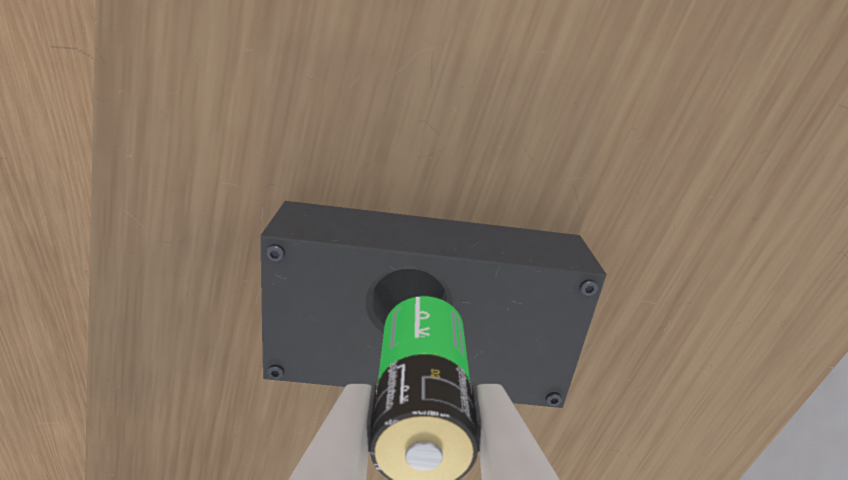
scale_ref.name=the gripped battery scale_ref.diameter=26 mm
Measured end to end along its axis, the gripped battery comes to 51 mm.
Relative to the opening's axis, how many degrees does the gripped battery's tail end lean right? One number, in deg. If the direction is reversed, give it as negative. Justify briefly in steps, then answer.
Leading end at (423, 329)
50 mm back along its center line: (423, 453)
If it were straight, that would be at (423, 453)
The difference has a component of 0.0 px right
At about 4.17 px/mm, that's 0.0 / 4.17 = 0.0 mm
Its tail end leans asin(0.0 / 50) = 0° that way
Answer: 0

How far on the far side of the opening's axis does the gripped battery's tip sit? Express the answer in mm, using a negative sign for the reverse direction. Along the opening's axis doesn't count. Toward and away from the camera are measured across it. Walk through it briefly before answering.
Leading end at (423, 329), opening at (409, 304)
Gap along the axis ≈ 17.0 mm
Pushed straight in, it lands at (423, 301)
Its miss has a component of 3.9 px towards the camera
Scale that way ≈ 2.33 px/mm
Offset = 3.9 / 2.33 = 1.7 mm
Answer: -1.7
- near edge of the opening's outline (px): (409, 271)
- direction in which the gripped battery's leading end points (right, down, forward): [0.00, -0.43, 0.90]
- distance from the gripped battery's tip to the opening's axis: 5.6 mm
